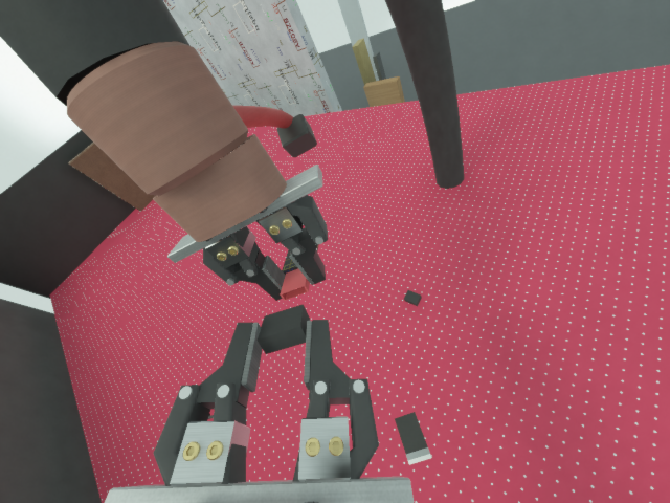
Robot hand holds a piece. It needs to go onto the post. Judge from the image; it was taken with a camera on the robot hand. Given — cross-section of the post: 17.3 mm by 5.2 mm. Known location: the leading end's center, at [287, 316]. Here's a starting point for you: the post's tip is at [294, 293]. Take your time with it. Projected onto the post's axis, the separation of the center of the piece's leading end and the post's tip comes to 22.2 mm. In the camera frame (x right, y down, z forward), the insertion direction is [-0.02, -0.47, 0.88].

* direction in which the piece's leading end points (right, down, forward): [-0.05, -0.40, 0.92]
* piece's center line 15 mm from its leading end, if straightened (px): [282, 339]
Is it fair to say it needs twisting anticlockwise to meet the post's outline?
Yes
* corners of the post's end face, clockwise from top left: [279, 294], [304, 285], [308, 291], [283, 300]
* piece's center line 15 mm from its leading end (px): [283, 337]
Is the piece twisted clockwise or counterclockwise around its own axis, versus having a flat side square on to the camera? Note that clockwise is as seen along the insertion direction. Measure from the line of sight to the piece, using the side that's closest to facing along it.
counterclockwise
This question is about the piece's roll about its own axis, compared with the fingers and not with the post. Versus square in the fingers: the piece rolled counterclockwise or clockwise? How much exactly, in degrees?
counterclockwise, 16.6°
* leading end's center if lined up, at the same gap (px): [288, 319]
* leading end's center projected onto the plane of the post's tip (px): [292, 291]
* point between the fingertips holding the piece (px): [285, 327]
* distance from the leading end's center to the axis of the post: 1.9 mm
